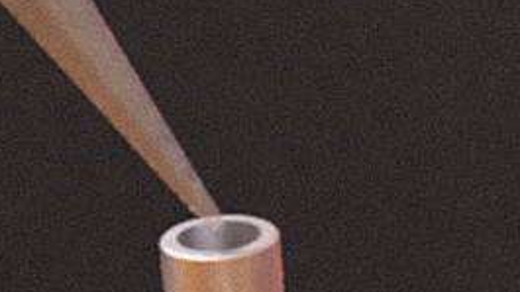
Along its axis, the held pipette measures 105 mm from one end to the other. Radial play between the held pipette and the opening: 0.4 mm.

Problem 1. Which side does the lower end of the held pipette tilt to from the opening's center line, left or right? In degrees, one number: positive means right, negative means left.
+31

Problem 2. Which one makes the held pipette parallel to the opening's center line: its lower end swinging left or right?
Left

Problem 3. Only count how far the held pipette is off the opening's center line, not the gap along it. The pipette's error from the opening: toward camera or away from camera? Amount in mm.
Toward camera, 2.6 mm.

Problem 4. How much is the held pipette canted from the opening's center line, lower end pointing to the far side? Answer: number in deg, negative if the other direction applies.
-7
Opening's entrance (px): [219, 235]
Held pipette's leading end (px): [220, 230]
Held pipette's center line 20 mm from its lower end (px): [125, 102]
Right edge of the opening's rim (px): [262, 231]
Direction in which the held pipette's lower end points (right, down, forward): [0.57, 0.78, 0.26]
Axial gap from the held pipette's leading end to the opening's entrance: 1.7 mm
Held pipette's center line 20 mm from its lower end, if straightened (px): [207, 77]
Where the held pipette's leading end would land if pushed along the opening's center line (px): [221, 242]
